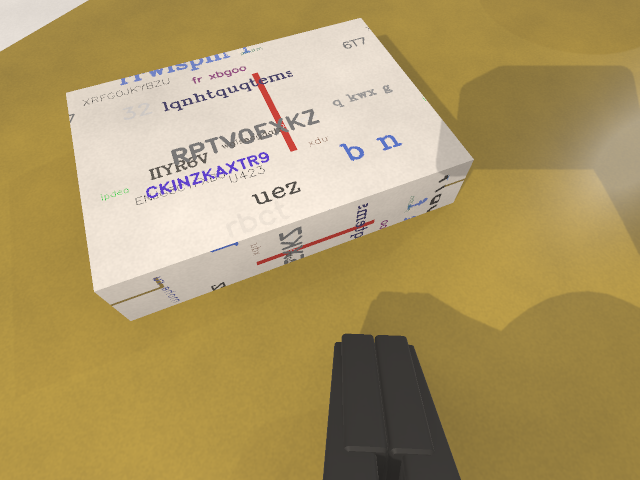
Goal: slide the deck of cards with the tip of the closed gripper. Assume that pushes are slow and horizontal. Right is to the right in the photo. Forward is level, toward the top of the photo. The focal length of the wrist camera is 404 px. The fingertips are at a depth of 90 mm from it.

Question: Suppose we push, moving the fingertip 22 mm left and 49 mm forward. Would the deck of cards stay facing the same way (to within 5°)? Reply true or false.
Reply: true
